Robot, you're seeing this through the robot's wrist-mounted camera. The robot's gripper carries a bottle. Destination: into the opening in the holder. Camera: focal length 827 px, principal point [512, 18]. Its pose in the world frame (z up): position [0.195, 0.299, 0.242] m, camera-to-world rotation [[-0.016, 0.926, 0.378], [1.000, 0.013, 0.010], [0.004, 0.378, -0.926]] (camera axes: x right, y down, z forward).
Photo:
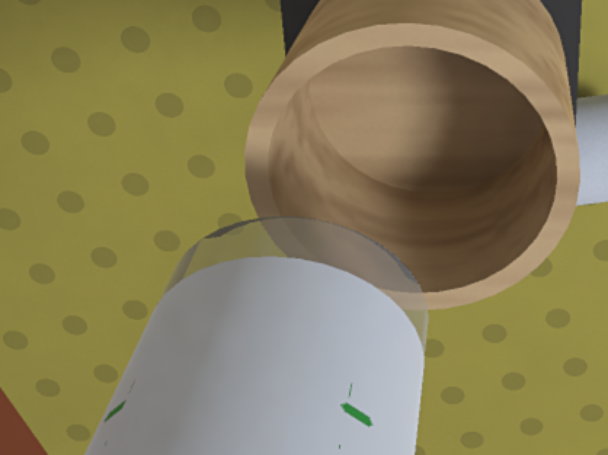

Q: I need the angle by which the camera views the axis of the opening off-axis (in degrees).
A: 34 deg
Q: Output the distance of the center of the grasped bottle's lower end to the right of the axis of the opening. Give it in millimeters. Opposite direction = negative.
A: -9.6
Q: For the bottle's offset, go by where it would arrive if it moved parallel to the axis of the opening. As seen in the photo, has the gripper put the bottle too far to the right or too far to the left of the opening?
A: It has put it too far to the left.
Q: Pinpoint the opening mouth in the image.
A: [413, 177]
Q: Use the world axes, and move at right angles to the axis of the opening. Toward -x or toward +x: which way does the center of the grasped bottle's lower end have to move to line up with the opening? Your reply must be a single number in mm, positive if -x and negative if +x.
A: 10.2
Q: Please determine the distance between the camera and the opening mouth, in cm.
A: 11.5 cm
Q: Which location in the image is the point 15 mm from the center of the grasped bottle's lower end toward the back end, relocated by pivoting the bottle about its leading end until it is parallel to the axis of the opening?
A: [270, 399]
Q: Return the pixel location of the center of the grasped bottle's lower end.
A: [302, 302]
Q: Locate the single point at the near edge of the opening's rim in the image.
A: [449, 51]
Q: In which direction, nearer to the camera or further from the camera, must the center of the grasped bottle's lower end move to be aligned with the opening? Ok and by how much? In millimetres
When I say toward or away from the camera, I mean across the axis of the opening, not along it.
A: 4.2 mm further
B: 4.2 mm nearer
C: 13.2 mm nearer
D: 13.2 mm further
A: C
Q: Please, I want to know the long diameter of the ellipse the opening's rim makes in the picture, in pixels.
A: 289 px
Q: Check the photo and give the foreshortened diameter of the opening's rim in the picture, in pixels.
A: 245 px
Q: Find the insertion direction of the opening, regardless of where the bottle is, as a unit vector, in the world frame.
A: [0.00, 0.00, -1.00]
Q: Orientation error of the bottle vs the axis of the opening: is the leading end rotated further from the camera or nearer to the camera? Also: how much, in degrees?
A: nearer, 6 deg
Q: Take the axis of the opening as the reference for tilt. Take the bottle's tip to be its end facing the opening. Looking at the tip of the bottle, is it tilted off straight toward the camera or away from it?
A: Toward
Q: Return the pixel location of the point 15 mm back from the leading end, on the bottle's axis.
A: [272, 409]
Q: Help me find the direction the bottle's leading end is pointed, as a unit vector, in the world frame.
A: [-0.10, 0.00, -0.99]
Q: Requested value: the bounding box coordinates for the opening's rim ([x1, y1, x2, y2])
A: [268, 47, 556, 292]
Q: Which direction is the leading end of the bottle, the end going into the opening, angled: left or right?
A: left
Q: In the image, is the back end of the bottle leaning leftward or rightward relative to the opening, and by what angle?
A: Rightward, 2°
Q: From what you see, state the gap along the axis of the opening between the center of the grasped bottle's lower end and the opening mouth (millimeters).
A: 12.8 mm
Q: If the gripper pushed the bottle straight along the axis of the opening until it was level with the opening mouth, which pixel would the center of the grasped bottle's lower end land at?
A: [323, 239]
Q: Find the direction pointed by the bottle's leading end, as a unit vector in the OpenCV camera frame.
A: [-0.01, -0.47, 0.88]
